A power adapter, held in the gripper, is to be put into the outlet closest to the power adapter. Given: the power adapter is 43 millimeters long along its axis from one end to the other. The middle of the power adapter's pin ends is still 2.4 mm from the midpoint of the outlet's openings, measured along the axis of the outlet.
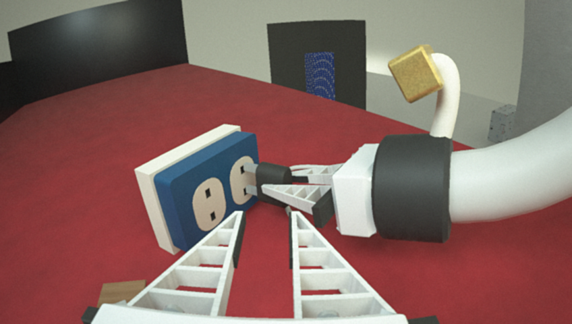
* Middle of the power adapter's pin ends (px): x=245, y=177

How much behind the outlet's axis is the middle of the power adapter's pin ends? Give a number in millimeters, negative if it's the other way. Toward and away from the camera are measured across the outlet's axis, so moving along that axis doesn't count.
-1.8

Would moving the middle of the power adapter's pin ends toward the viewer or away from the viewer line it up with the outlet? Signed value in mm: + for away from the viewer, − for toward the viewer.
1.8
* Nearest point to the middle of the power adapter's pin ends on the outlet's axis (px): x=246, y=181
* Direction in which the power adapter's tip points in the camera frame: [-0.86, -0.18, 0.49]
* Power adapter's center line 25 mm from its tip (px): x=269, y=183
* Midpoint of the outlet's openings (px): x=244, y=180
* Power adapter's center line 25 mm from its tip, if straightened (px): x=269, y=183

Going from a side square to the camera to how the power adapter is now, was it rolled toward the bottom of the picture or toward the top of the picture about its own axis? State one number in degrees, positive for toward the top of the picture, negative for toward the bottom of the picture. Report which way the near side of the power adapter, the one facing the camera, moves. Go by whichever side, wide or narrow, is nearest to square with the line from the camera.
-32
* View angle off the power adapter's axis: 54 degrees

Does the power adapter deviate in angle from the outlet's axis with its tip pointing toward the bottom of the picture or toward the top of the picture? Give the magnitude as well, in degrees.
0 degrees
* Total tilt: 0 degrees
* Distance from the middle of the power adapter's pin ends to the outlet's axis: 3.7 mm
